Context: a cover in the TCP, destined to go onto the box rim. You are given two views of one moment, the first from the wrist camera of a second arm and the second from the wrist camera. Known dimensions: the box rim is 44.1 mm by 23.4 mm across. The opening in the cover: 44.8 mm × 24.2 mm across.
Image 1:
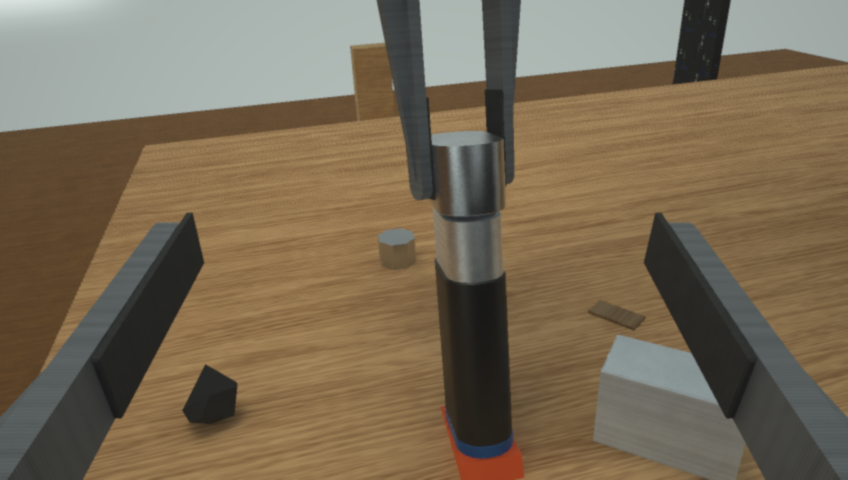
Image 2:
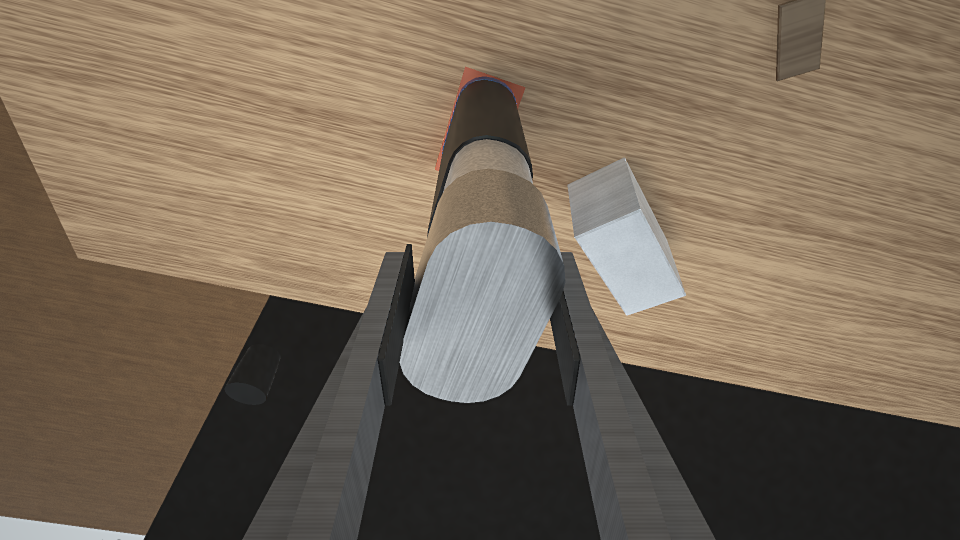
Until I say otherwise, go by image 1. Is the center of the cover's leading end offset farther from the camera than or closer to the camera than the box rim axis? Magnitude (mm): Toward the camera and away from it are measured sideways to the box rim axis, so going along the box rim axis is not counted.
0.0 mm
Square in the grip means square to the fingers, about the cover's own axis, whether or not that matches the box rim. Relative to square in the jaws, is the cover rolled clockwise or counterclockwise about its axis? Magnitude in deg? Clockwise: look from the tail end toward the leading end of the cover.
18.1° clockwise
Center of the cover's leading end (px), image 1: (464,202)
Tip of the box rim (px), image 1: (465,209)
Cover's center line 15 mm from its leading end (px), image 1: (462,166)
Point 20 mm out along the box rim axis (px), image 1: (462,161)
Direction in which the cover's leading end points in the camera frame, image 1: [0.08, 0.96, 0.28]
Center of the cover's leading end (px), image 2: (477,257)
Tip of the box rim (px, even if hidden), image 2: (477,251)
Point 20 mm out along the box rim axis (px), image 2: (477,296)
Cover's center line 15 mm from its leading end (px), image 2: (477,291)
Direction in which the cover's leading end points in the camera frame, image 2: [0.00, -0.54, 0.84]
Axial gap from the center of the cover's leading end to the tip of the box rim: 2.8 mm
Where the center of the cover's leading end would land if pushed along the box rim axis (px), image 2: (477,251)
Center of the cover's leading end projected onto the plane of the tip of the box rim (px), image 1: (465,208)
